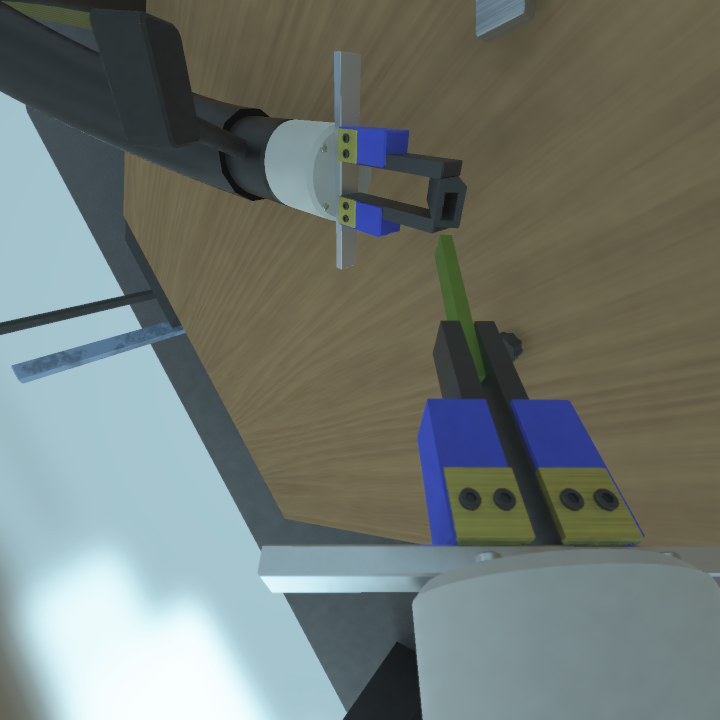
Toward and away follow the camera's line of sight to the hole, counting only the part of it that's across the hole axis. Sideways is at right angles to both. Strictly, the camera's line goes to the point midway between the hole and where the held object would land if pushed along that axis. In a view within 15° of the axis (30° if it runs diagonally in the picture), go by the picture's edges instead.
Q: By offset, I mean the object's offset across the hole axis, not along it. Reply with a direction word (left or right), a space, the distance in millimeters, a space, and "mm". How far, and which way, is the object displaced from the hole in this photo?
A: left 9.1 mm
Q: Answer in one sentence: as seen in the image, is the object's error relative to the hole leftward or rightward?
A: Its error is leftward.
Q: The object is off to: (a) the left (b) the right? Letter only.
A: a
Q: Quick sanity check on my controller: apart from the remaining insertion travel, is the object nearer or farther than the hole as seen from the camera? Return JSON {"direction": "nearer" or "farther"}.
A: {"direction": "farther"}
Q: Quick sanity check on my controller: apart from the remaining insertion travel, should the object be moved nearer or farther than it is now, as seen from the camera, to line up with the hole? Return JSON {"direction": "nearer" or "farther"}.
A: {"direction": "nearer"}
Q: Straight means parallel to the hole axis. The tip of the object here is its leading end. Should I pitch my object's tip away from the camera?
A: Yes.
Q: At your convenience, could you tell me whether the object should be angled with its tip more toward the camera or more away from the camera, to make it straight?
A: Away
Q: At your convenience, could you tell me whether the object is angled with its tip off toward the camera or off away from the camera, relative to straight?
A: Toward
